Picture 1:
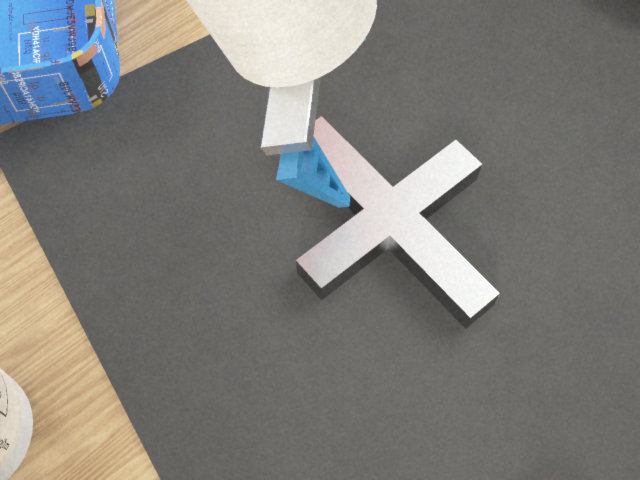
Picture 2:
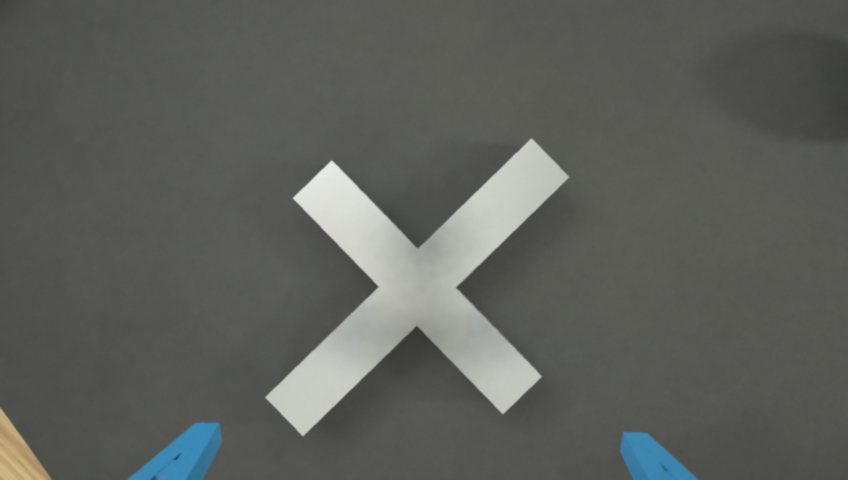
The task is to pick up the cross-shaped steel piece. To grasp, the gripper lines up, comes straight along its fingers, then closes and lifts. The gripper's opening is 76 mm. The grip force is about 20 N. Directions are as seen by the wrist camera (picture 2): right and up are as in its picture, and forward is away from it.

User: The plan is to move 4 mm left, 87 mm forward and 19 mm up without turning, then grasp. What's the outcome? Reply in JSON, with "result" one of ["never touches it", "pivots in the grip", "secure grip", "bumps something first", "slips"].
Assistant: {"result": "secure grip"}

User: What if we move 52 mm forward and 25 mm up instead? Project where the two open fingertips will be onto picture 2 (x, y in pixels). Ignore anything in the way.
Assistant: (291, 279) and (552, 285)

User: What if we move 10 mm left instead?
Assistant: (167, 432) and (568, 441)

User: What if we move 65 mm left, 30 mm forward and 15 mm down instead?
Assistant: (6, 446) and (312, 453)
